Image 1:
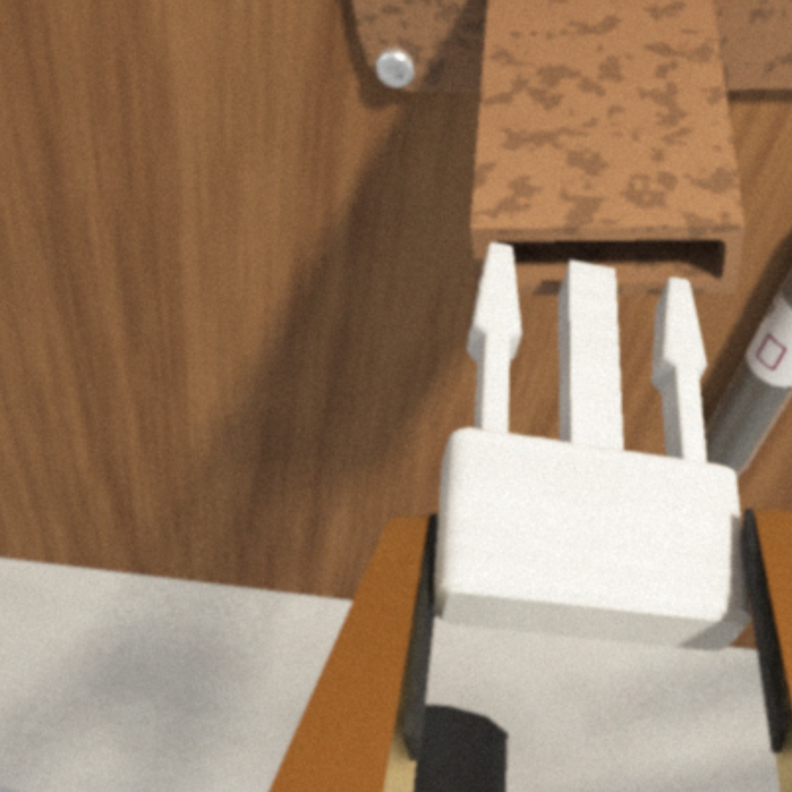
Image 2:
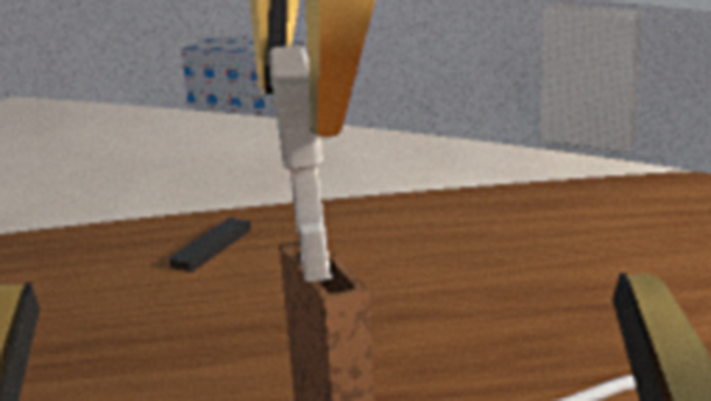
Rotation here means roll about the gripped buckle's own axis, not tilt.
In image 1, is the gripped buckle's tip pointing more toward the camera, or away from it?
away
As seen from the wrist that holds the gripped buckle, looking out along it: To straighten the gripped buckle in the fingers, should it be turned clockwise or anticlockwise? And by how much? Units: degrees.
anticlockwise, 16 degrees
